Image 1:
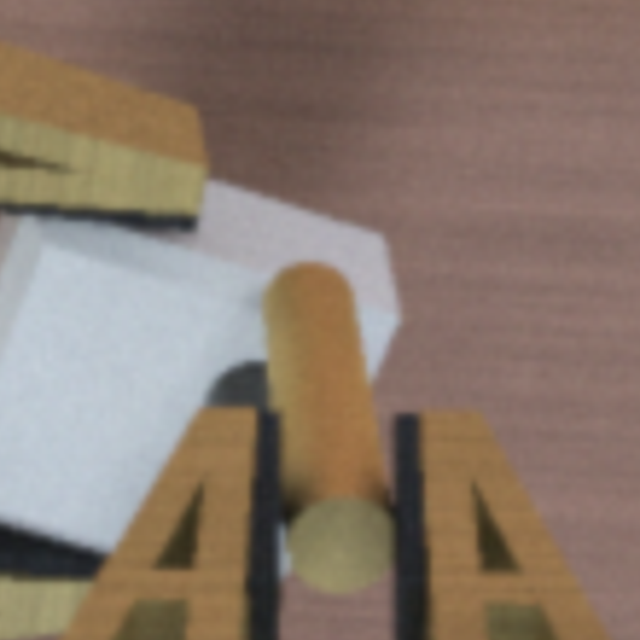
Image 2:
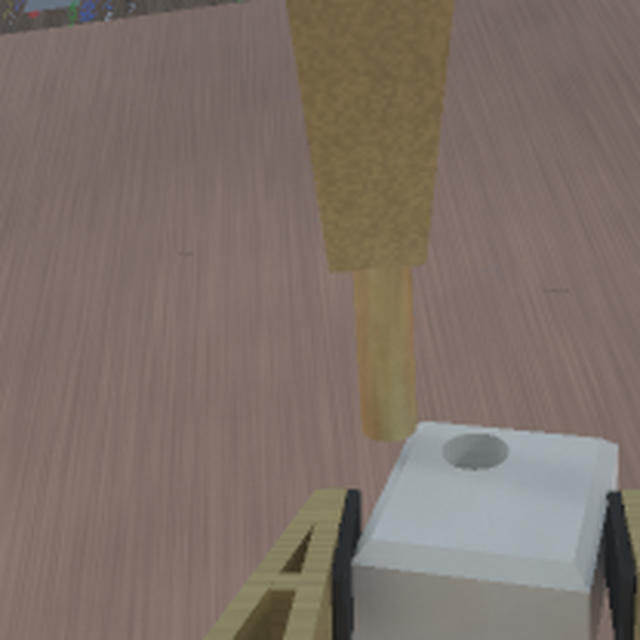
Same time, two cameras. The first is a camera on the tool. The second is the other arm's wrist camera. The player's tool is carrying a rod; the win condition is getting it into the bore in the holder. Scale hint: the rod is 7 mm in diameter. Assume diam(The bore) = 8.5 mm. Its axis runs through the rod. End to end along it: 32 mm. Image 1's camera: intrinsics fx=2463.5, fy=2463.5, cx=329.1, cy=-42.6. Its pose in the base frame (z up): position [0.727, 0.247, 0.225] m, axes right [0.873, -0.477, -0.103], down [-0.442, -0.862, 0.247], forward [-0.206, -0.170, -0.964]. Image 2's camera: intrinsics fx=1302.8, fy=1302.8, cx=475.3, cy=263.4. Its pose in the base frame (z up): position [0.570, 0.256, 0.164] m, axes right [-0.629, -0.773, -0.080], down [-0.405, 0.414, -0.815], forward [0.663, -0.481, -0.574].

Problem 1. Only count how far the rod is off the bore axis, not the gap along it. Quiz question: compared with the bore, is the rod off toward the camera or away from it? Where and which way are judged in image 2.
Away from it
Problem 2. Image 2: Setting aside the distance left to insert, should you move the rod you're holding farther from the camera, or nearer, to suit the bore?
Nearer
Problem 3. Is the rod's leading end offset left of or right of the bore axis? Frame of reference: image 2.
Left
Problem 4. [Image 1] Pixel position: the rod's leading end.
(308, 303)
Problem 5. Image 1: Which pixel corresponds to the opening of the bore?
(258, 409)
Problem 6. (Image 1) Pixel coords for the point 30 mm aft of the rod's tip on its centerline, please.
(339, 529)
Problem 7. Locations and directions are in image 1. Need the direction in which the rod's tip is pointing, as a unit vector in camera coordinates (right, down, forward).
[-0.07, -0.34, 0.94]
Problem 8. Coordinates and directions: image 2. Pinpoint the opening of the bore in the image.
(475, 451)
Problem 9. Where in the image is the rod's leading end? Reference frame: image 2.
(389, 427)
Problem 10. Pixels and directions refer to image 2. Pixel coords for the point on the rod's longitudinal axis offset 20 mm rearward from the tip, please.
(382, 282)
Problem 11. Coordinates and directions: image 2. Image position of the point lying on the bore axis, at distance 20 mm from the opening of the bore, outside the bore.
(473, 307)
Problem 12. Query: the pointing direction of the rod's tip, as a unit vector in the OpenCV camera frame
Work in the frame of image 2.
[0.01, 0.91, 0.41]
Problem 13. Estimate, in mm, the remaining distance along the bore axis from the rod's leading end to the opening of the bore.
2 mm
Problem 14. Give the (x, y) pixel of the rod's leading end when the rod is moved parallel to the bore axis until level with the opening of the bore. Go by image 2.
(390, 444)
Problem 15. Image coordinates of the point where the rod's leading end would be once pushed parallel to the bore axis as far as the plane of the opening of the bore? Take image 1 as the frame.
(306, 287)
